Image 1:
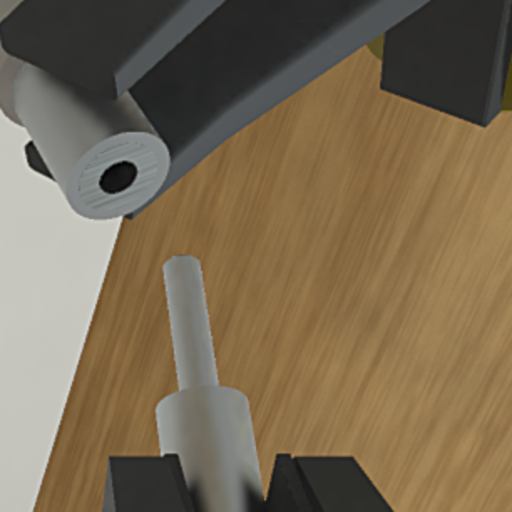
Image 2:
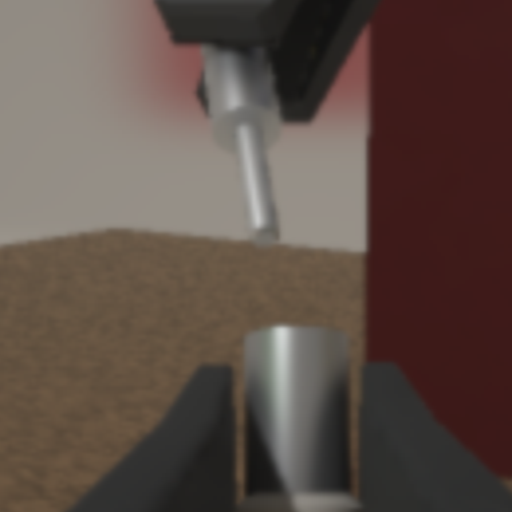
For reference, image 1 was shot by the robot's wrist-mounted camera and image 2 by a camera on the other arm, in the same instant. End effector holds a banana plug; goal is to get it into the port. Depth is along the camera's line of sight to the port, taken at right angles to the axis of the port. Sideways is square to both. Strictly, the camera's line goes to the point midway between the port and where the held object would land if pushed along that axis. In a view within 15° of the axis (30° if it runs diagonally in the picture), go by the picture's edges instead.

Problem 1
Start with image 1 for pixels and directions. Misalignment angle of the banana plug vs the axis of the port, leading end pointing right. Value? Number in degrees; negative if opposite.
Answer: 19.9

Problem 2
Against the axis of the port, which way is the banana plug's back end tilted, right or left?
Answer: left

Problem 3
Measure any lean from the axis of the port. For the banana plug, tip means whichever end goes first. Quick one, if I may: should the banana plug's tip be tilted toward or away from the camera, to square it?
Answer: Away

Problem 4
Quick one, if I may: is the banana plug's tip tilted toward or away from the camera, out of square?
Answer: Toward

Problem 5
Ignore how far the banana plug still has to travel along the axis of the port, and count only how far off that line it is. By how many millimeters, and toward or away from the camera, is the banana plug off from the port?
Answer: 4.2 mm away from the camera.
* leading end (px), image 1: [180, 261]
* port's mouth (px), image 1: [118, 177]
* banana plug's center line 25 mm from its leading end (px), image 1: [210, 470]
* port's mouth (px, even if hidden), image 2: [296, 338]
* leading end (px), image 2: [264, 239]
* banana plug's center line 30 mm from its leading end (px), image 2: [237, 67]
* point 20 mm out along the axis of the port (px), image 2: [295, 183]
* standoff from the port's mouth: 11.9 mm
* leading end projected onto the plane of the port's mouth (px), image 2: [265, 334]
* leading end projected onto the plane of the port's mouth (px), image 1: [137, 194]
